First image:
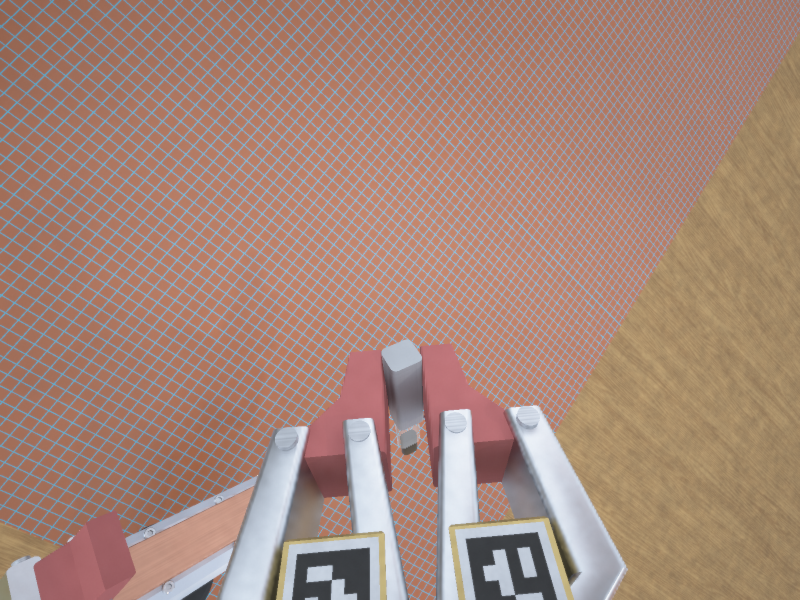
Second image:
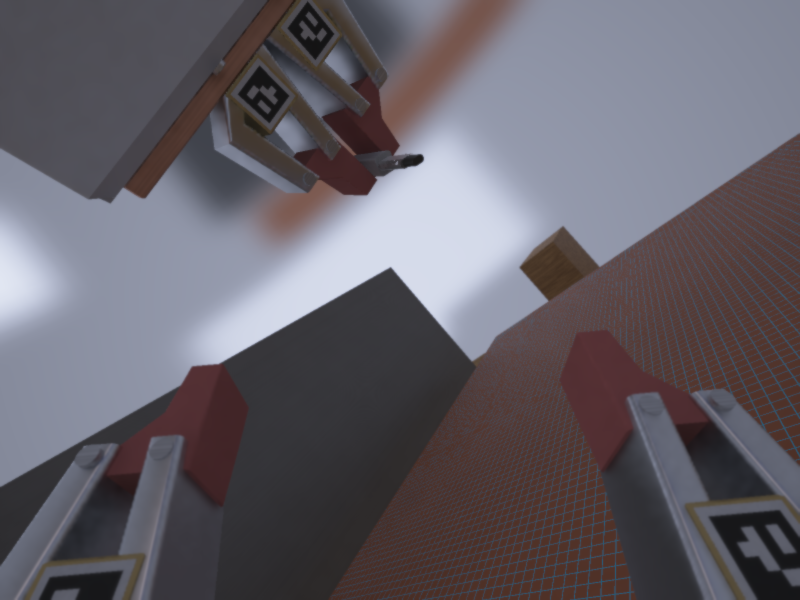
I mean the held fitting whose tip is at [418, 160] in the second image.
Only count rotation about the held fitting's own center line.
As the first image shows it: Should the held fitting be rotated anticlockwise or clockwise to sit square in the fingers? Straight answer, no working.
Clockwise
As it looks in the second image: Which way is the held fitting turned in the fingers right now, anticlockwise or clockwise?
Clockwise
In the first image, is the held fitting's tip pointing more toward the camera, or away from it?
Away
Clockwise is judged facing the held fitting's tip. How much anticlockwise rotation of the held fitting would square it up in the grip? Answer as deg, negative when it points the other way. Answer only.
23
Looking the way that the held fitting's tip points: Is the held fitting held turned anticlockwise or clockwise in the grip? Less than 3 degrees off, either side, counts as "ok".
Anticlockwise
